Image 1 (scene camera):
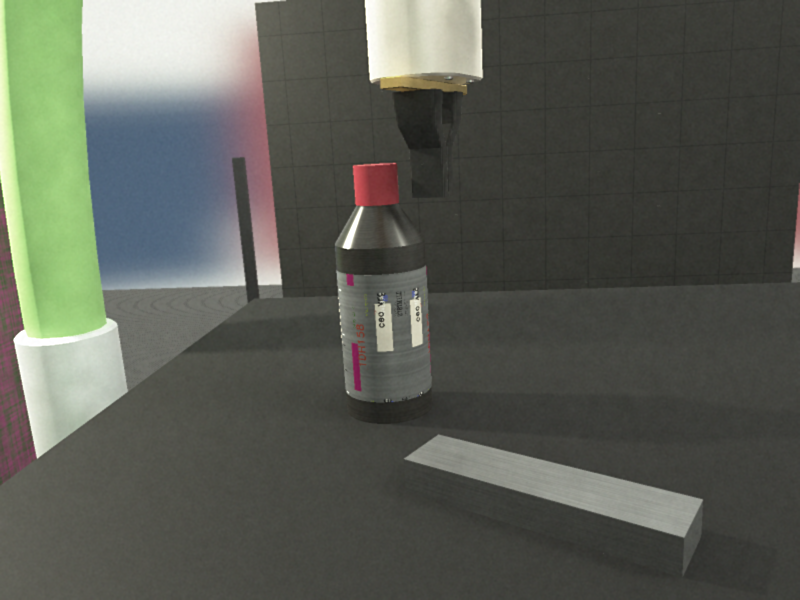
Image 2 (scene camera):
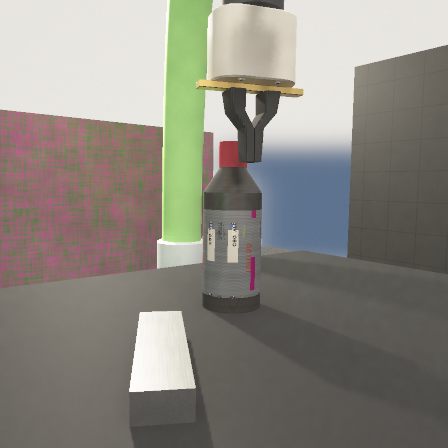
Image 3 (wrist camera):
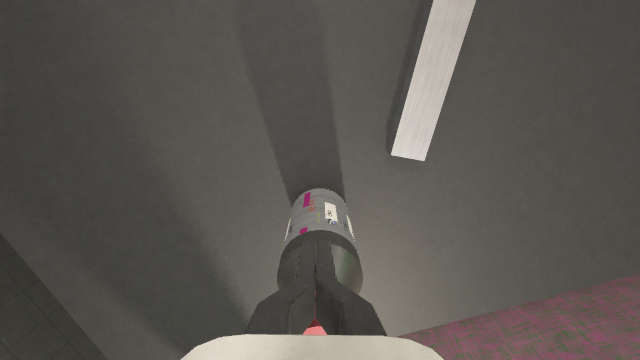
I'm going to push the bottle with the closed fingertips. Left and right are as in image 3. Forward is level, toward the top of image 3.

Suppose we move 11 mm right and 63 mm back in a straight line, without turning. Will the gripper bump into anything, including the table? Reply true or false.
true
